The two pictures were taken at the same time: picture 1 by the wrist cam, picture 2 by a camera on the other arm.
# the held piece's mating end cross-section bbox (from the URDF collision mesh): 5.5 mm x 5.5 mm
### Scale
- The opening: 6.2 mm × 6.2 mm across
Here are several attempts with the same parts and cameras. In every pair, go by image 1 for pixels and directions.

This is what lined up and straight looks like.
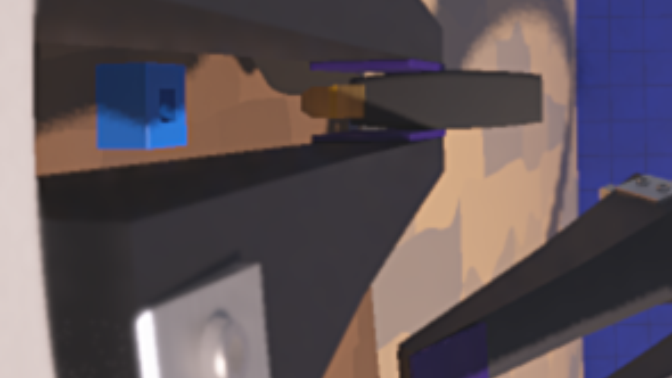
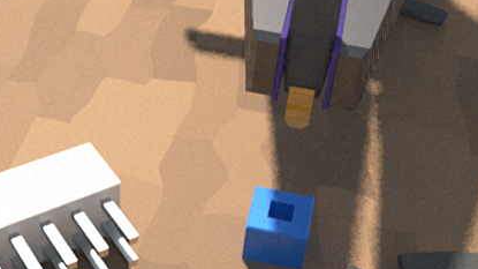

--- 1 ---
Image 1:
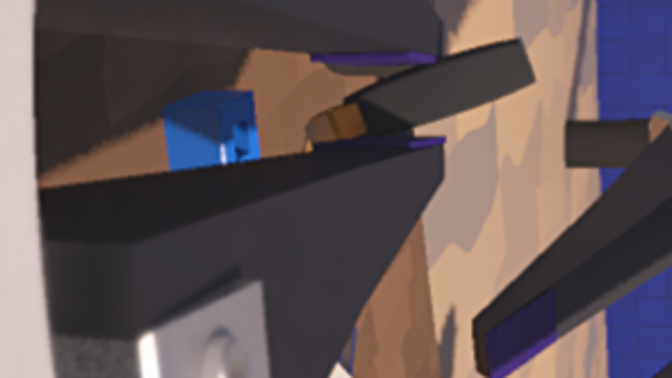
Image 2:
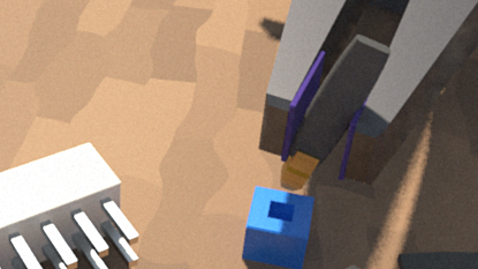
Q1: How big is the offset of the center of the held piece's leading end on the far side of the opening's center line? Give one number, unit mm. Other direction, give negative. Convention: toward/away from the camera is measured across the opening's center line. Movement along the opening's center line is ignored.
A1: 3.6

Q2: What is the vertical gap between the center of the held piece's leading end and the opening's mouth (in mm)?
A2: 12.2 mm

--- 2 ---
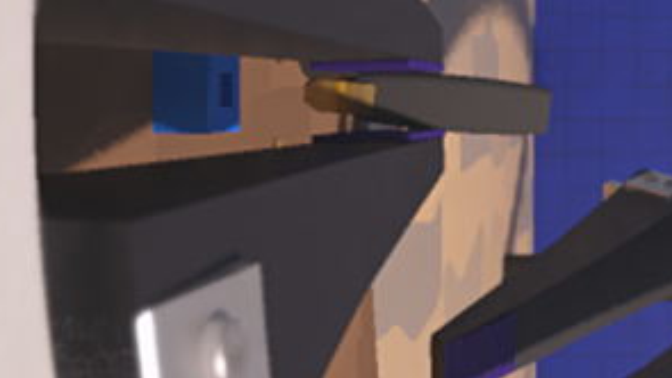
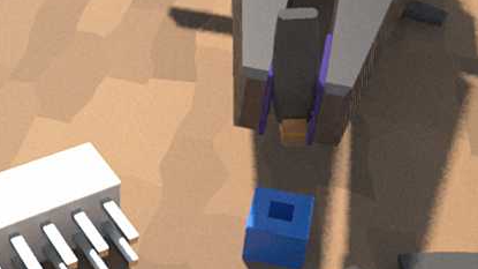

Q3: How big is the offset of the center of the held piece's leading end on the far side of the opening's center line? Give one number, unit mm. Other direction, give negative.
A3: -6.1

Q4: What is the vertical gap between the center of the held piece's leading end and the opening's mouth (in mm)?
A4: 17.4 mm
